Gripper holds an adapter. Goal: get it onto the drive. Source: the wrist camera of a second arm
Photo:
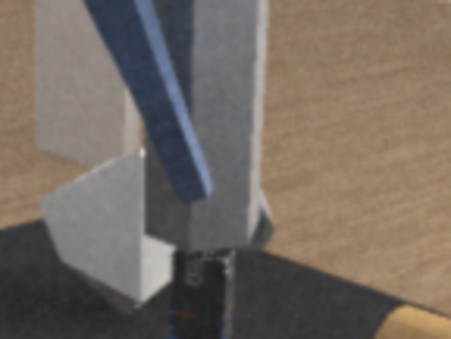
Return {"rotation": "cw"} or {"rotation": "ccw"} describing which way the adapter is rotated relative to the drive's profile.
{"rotation": "cw"}
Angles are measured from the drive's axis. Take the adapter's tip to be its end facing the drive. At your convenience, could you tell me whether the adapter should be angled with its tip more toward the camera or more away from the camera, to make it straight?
Toward
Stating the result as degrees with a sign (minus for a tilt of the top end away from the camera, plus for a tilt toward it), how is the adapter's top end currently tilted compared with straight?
+6°
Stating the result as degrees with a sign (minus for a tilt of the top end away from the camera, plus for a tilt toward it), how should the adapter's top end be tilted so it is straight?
-6°
